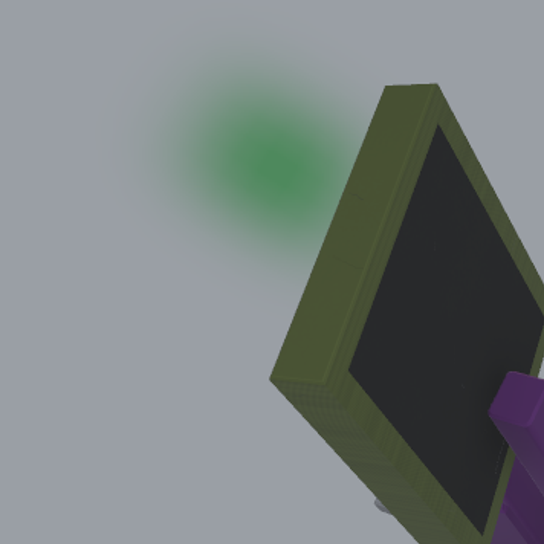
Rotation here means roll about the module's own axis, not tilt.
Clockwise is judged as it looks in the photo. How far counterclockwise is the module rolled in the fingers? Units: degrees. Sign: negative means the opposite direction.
10
